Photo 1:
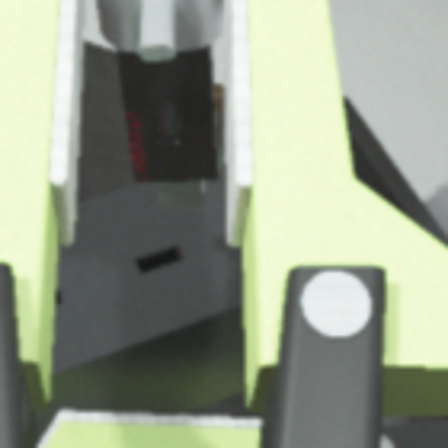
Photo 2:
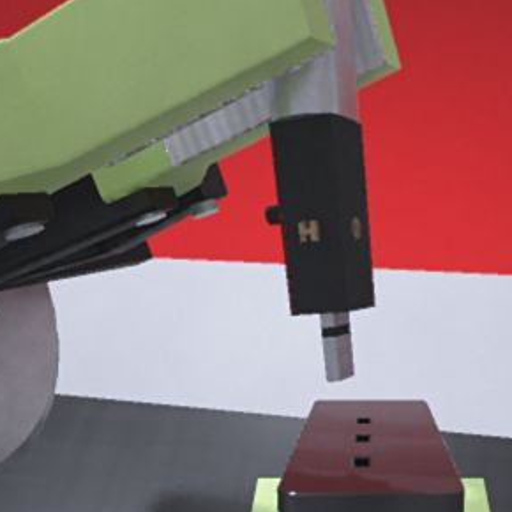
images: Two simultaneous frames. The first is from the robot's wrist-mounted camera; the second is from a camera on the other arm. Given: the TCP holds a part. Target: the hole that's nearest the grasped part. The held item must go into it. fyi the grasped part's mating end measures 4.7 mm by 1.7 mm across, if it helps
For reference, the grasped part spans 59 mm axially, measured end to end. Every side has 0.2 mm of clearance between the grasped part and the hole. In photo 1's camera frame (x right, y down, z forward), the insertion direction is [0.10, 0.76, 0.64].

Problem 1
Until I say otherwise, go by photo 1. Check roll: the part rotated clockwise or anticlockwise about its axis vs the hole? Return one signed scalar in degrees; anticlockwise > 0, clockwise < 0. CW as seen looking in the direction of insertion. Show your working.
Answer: Across its tip, its midline runs from (159, 201) to (203, 199)
Matched to the hole, that would run from (161, 207) to (202, 193)
So it's rolled about 21° clockwise
So: -21
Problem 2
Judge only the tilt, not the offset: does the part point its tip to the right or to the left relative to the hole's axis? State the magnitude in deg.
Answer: left, 1°
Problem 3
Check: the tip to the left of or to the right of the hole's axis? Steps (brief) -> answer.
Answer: Tip at (181, 200), hole at (159, 258)
Gap along the axis ≈ 11.2 mm
Pushed straight in, it lands at (190, 266)
Its miss has a component of 30.0 px to the right
Scale that way ≈ 8.74 px/mm
Offset = 30.0 / 8.74 = 3.4 mm
So: right
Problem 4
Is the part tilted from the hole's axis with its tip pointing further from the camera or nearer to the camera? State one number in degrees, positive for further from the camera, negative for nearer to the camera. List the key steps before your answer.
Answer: Tip at (181, 200)
20 mm back along its center line: (169, 76)
If it were straight, that would be at (162, 65)
The difference has a component of 10.9 px nearer to the camera
At about 6.89 px/mm, that's 10.9 / 6.89 = 1.6 mm
Its tail end leans asin(1.6 / 20) = 5° that way, so its tip points further from the camera
So: 5
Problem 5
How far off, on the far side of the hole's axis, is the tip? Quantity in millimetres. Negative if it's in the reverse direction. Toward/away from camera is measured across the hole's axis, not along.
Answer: -1.8
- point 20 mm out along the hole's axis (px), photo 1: (139, 137)
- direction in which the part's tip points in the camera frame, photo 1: [0.07, 0.72, 0.69]
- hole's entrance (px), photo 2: (362, 461)
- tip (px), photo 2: (340, 378)
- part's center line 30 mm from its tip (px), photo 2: (314, 99)
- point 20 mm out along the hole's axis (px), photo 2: (361, 302)
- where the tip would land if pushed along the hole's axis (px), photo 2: (342, 467)
